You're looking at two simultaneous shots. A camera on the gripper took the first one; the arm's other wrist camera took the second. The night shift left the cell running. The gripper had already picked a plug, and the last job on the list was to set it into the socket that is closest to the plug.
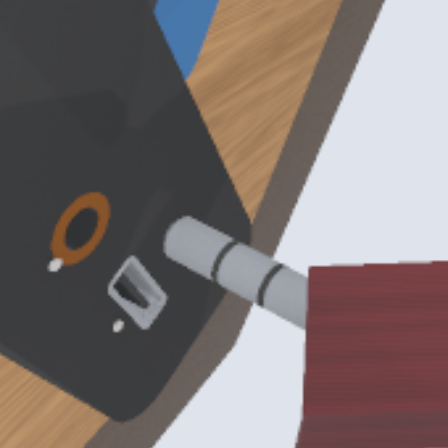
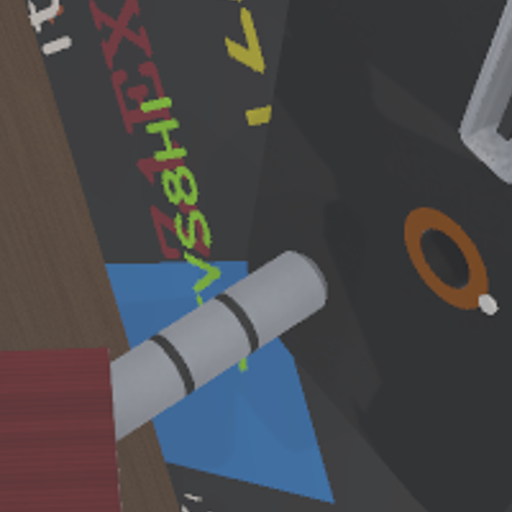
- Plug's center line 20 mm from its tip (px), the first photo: (292, 296)
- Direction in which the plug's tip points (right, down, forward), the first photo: [-0.86, -0.40, 0.30]
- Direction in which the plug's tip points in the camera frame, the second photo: [0.83, -0.50, 0.23]
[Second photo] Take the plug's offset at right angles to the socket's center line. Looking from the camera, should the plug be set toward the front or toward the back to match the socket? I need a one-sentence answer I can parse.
It should be set toward the front.
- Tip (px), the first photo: (174, 234)
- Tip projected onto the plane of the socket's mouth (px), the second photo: (408, 217)
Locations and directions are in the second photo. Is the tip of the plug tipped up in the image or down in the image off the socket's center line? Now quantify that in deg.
Up, 2 deg
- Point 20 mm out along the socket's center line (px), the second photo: (280, 357)
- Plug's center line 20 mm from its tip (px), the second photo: (143, 382)
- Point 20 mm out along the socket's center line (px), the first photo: (197, 288)
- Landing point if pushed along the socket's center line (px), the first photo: (106, 200)
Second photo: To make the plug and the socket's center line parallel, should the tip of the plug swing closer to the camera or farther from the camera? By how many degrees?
Farther, 1 deg
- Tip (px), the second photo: (311, 274)
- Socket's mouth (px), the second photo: (444, 258)
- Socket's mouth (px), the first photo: (81, 228)
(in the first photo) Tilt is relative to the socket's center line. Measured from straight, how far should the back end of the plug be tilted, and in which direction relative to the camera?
2°, away from the camera
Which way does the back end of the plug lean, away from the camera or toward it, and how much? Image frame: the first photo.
Toward the camera, 2 degrees.
